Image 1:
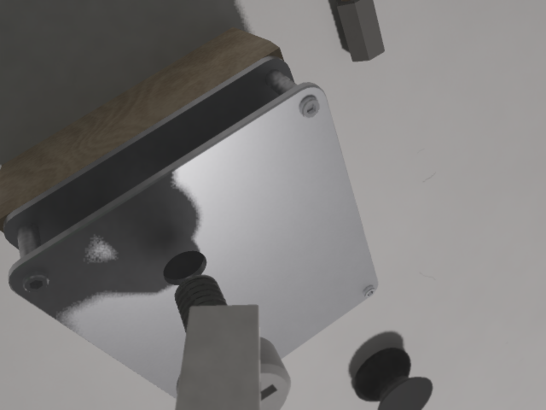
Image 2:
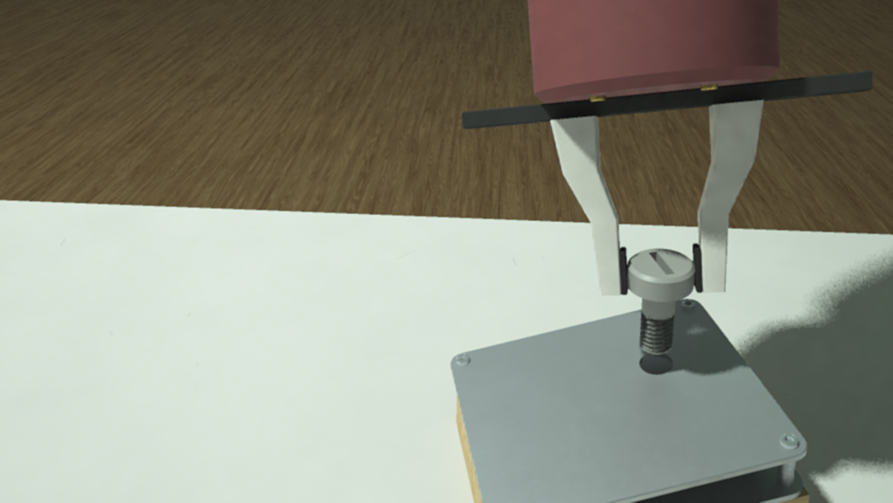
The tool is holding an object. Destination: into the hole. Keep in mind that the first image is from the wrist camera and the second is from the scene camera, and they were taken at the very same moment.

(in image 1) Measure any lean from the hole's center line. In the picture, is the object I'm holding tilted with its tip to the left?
No
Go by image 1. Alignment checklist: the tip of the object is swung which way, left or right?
right
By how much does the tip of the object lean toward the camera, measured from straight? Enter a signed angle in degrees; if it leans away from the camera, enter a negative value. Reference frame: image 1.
-6°
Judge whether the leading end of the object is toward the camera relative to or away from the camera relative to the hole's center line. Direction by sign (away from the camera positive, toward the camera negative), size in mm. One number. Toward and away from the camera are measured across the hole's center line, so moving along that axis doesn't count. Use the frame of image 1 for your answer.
0
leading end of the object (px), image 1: [196, 291]
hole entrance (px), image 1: [185, 268]
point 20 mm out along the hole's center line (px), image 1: [212, 322]
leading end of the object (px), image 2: [655, 345]
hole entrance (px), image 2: [656, 363]
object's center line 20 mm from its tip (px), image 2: [658, 300]
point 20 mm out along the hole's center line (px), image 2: [654, 322]
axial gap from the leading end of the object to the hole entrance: 9 mm
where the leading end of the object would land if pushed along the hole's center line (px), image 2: [656, 363]
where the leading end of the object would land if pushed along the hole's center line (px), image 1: [185, 268]
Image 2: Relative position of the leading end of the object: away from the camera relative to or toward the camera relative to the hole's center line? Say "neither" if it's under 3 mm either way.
neither
